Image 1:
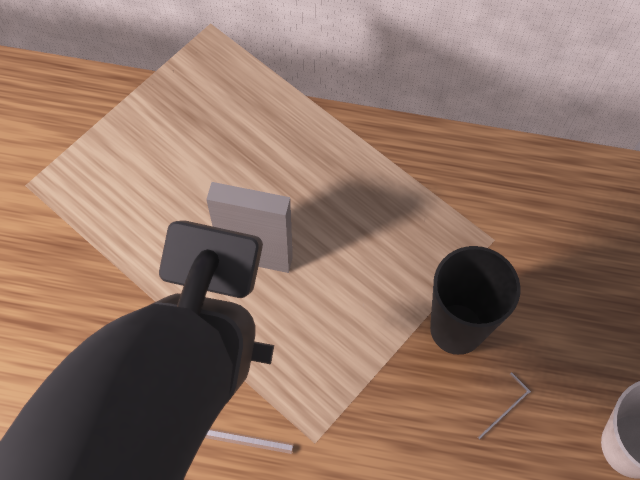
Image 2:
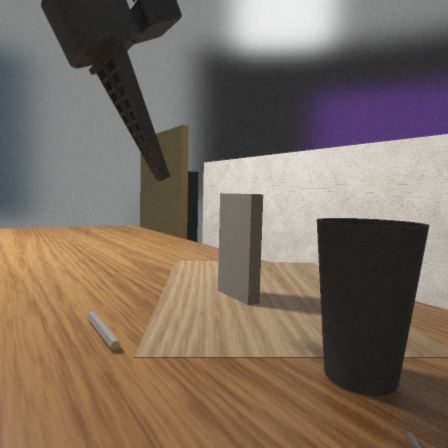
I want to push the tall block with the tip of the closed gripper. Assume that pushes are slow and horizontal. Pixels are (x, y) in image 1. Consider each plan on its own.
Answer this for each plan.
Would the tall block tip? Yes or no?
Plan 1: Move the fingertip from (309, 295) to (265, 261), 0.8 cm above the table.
No
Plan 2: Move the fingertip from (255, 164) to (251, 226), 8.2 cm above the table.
Yes
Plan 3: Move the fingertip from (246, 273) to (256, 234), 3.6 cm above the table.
Yes
